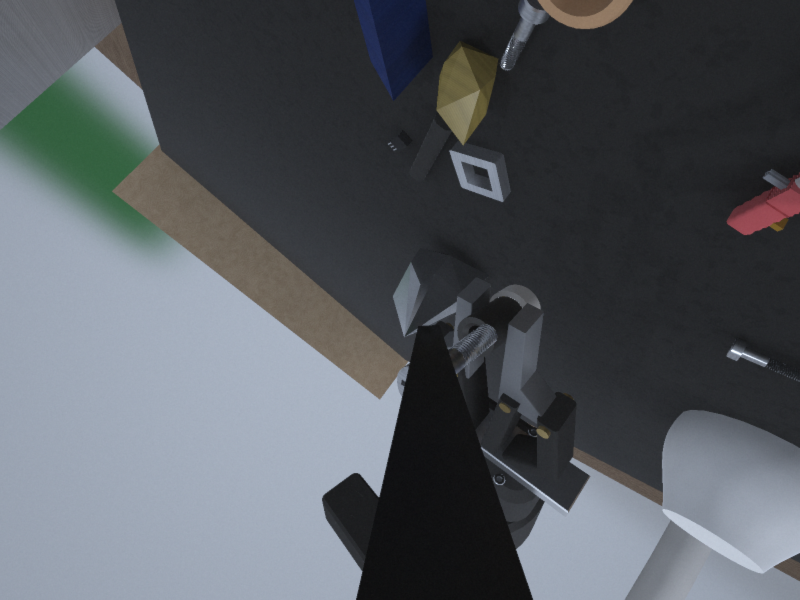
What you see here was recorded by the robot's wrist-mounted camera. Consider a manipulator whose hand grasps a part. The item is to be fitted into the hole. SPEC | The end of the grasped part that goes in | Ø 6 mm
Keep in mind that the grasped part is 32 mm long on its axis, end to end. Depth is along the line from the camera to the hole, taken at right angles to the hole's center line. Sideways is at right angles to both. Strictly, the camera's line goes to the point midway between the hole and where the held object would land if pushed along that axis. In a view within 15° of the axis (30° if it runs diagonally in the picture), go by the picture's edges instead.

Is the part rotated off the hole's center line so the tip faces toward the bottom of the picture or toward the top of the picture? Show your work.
Tip at (488, 333)
10 mm back along its center line: (468, 349)
If it were straight, that would be at (467, 348)
The difference has a component of 1.1 px toward the bottom of the picture
At about 4.0 px/mm, that's 1.1 / 4.0 = 0.3 mm
Its tail end leans asin(0.3 / 10) = 2° that way, so its tip points toward the top of the picture
Final answer: up
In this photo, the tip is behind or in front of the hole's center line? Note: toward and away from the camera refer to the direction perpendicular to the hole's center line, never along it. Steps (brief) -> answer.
Tip at (488, 333), hole at (475, 337)
Gap along the axis ≈ 9.6 mm
Pushed straight in, it lands at (505, 321)
Its miss has a component of 34.1 px toward the viewer
Scale that way ≈ 2.65 px/mm
Offset = 34.1 / 2.65 = 12.9 mm
Final answer: in front
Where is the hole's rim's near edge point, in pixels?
(481, 332)
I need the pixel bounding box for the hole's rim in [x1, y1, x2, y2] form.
[466, 327, 484, 347]
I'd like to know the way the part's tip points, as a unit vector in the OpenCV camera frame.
[0.64, -0.34, 0.68]
